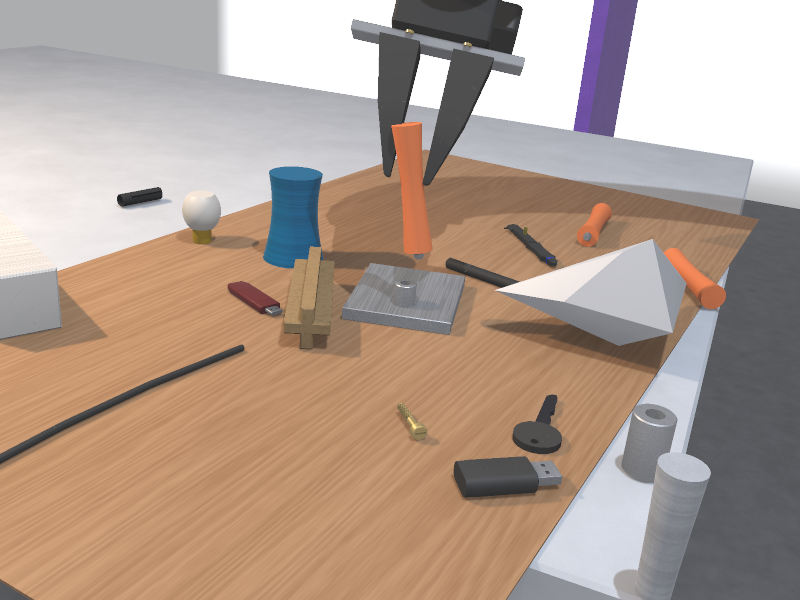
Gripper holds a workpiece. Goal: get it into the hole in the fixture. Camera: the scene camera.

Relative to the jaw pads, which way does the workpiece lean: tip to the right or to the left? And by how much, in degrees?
17° right
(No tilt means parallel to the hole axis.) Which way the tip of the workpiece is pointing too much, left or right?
It points too much to the right.
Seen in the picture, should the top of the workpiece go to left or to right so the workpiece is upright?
right
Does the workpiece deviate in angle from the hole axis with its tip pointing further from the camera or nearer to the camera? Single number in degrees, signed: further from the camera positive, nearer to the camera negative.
-4
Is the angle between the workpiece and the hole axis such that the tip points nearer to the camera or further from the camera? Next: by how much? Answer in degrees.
4° nearer
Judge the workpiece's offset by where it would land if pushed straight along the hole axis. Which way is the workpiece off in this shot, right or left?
It's off to the right.
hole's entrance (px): (405,282)
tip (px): (419,258)
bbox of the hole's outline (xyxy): [400, 280, 411, 285]
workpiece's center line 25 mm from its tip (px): (415,217)
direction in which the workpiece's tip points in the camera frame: [0.09, 0.94, 0.32]
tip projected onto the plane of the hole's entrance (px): (416,284)
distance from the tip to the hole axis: 6.7 mm
